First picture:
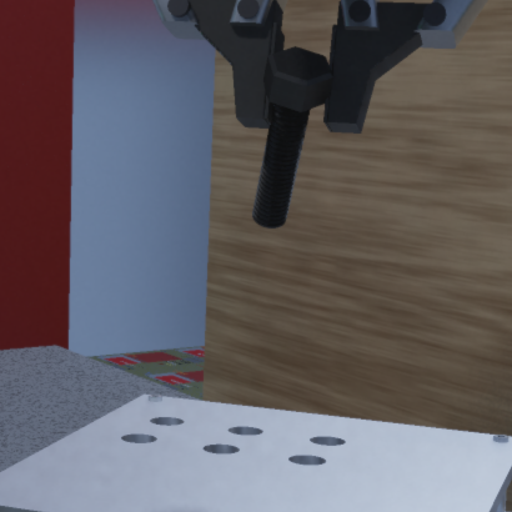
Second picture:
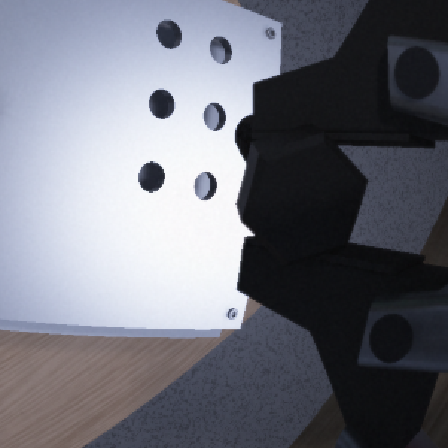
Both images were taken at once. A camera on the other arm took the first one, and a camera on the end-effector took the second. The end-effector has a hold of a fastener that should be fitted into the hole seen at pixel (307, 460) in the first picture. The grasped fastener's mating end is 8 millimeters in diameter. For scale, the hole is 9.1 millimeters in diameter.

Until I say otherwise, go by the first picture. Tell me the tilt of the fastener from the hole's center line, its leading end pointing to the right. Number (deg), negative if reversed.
-8
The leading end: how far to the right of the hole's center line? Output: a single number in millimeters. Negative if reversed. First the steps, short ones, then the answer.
Leading end at (269, 218), hole at (307, 460)
Gap along the axis ≈ 58.2 mm
Pushed straight in, it lands at (257, 467)
Its miss has a component of 48.9 px to the left
Scale that way ≈ 4.25 px/mm
Offset = 48.9 / 4.25 = 11.5 mm
Answer: -11.5
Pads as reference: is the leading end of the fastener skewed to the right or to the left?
Left
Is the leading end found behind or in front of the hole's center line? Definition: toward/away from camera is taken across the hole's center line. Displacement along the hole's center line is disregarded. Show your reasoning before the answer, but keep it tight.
The first picture: leading end at (269, 218), hole at (307, 460)
The second picture: leading end at (254, 135), hole at (151, 177)
Let g be the gap along the axis, d the offset away from the first picture's camera, and s the offset to the right in the first picture
s ≈ -11.5 mm
In the first picture it looks 53.7 mm out along the axis: 0.96 g + 0.27 d = 53.7
In the second picture it looks 18.1 mm out along the axis: 0.47 g + 0.86 d + 0.19 s = 18.1
Solving: g = 58.3 mm, d = -8.3 mm
Answer: In front
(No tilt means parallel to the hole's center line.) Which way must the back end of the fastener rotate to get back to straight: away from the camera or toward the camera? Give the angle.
Away from the camera, 33°
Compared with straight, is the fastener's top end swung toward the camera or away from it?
The top end is swung toward the camera.
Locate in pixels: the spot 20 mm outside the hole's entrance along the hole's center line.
(311, 378)
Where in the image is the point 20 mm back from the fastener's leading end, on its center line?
(283, 146)
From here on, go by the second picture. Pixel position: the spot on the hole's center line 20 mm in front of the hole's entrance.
(187, 181)
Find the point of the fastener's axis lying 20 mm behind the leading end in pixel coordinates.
(273, 159)
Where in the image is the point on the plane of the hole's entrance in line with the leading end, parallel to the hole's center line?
(122, 140)
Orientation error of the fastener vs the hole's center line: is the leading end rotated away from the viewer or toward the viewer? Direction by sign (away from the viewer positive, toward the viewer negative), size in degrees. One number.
32
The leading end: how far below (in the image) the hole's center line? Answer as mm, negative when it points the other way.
-10.1
